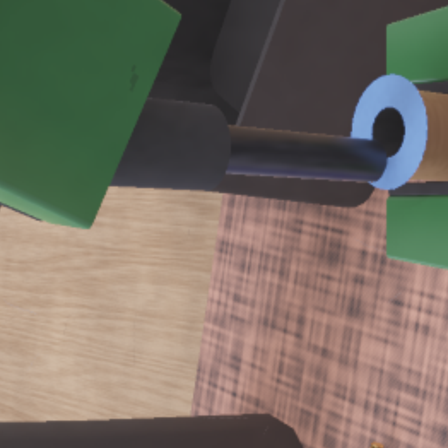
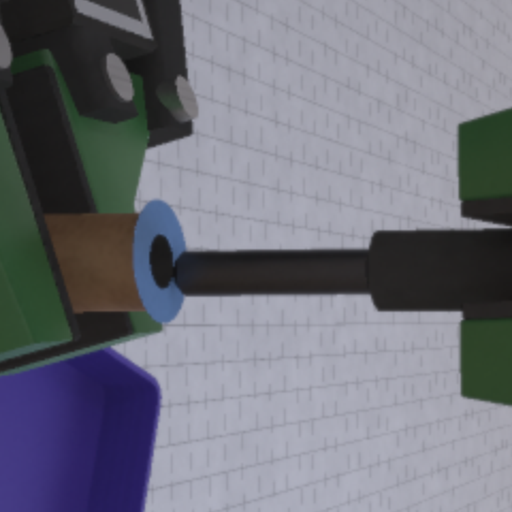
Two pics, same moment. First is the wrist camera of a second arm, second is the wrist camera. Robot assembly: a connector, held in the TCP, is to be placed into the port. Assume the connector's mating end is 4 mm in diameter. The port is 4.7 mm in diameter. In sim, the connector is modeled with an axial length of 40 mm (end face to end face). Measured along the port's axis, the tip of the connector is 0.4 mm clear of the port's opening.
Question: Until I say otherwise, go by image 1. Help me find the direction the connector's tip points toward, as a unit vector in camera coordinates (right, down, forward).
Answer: [0.69, 0.00, 0.73]
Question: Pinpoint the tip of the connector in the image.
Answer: [377, 161]
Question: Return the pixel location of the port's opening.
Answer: [388, 132]
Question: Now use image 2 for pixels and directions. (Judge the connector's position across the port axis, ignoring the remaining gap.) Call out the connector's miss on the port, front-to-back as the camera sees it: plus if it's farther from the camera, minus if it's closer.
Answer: +2.7 mm
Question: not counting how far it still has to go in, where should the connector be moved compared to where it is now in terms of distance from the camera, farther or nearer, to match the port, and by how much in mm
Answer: nearer, 2.7 mm
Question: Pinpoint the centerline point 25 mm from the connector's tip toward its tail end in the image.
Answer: [458, 270]
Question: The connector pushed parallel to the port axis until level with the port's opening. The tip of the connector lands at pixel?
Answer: [175, 273]
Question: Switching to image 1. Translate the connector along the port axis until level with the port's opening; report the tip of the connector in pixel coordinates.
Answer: [381, 161]
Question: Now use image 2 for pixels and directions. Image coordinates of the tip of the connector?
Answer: [179, 273]
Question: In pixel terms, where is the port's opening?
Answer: [161, 261]
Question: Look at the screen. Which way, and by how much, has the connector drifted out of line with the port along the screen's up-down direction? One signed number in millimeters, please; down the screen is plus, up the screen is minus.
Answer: +1.1 mm
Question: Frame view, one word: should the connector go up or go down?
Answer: up
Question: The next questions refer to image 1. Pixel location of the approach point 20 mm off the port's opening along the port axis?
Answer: [197, 112]
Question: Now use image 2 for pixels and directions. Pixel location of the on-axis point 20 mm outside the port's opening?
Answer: [388, 257]
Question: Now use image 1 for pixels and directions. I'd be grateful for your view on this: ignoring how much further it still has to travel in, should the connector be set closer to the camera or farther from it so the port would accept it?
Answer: closer
